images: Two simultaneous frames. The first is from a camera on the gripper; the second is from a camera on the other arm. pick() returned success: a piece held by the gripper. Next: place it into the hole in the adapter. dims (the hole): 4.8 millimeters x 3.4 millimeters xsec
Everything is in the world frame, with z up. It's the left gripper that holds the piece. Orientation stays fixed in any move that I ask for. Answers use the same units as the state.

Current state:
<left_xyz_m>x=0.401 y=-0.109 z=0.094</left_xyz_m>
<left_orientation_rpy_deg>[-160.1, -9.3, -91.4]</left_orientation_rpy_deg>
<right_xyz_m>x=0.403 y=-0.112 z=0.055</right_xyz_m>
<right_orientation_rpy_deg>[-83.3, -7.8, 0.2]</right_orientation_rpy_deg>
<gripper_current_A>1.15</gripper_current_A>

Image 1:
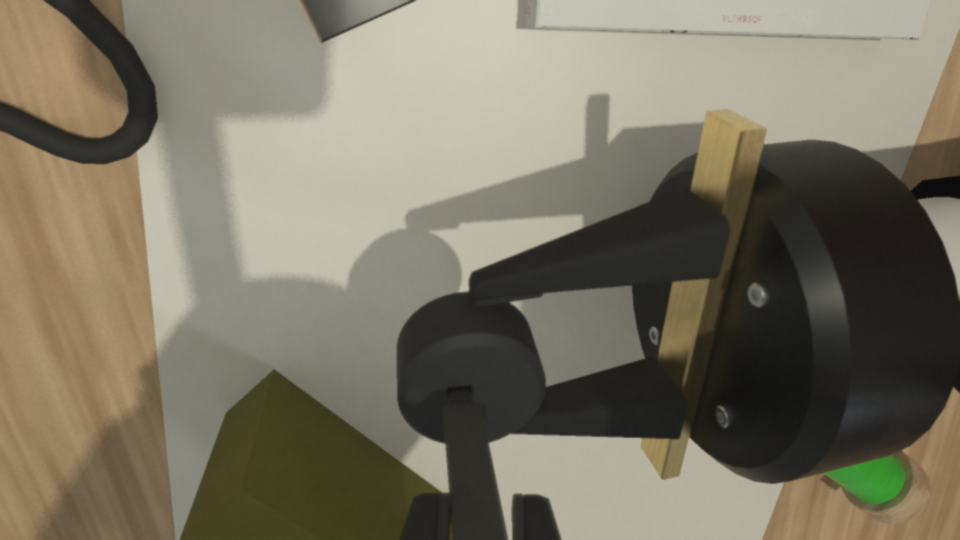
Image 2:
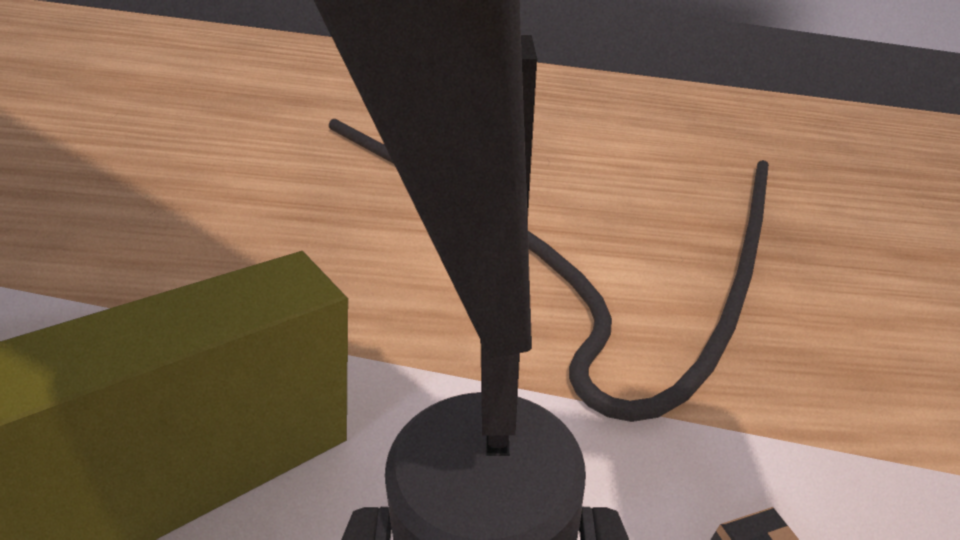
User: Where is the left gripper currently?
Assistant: x=0.401 y=-0.109 z=0.094
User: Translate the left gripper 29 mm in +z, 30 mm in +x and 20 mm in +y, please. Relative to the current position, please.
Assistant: x=0.030 y=0.020 z=0.029
